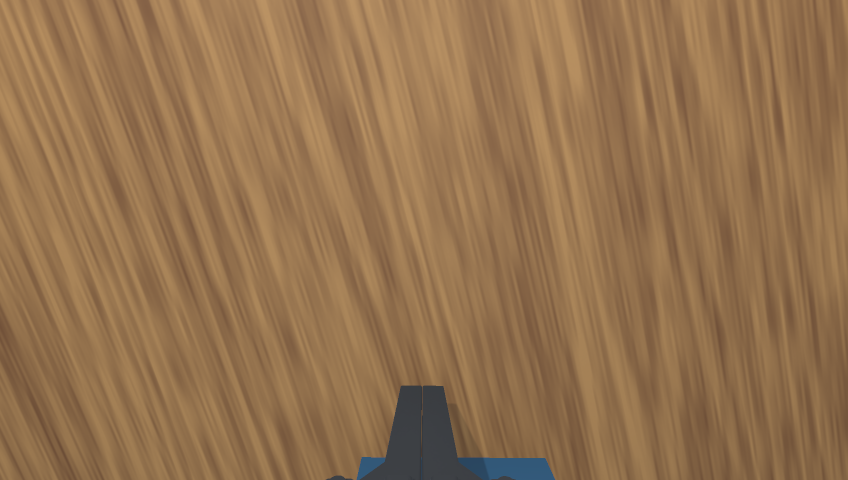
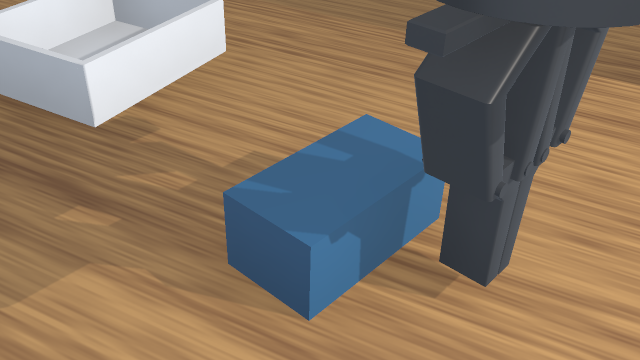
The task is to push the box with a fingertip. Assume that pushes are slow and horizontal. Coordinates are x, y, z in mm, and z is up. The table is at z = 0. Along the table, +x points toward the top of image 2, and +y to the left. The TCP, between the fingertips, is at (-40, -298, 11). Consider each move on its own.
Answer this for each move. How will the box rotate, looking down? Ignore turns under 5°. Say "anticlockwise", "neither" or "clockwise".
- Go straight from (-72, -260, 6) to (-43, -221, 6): clockwise
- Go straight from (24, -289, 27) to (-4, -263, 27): neither
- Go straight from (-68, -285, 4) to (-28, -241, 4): clockwise
